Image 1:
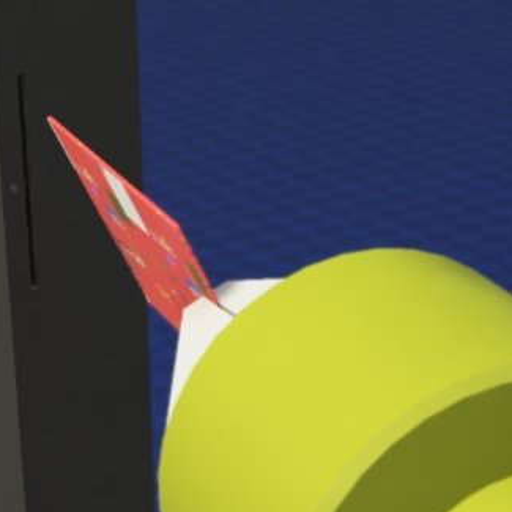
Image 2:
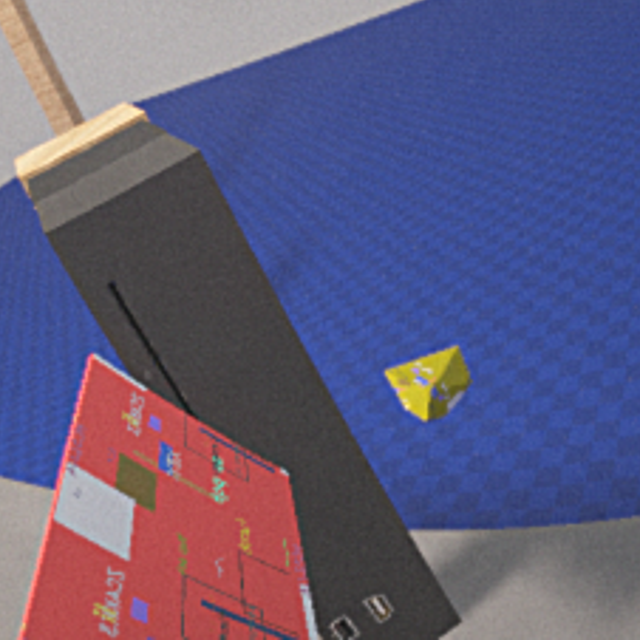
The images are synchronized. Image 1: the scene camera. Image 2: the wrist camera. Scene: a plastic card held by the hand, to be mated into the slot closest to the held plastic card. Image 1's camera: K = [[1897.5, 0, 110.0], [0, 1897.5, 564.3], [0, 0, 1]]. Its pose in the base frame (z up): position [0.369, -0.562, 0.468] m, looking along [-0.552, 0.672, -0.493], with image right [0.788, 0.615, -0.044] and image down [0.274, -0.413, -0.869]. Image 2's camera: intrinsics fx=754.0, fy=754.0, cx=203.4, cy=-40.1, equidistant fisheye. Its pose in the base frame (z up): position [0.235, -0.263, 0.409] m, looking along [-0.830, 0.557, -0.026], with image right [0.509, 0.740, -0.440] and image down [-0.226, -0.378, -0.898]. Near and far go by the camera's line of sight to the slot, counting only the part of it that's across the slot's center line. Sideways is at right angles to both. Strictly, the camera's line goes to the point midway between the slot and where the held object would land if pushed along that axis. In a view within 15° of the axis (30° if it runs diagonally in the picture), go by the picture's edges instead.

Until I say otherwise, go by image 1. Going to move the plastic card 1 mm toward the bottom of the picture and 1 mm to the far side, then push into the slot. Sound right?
Not yet. Tilt the plastic card's tail end 8° toward the top of the picture and 15° to the far side, pivoting on its tip. Turn it 25° clockwise, as seen from its tail end. Then make that move, and slide it straight in.
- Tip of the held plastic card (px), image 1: (100, 211)
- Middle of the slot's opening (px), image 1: (28, 184)
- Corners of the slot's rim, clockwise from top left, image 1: (18, 81), (23, 80), (37, 282), (32, 284)
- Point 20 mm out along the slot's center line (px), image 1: (73, 204)
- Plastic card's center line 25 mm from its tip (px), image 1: (134, 243)
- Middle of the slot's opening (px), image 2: (161, 368)
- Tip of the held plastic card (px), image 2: (192, 419)
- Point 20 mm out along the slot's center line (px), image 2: (181, 400)
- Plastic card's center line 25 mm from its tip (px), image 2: (192, 490)
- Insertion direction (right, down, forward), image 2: [-0.28, 0.11, 0.95]
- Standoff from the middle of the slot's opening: 32 mm
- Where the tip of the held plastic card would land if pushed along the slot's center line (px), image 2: (159, 364)
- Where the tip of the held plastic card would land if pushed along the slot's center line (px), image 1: (27, 180)
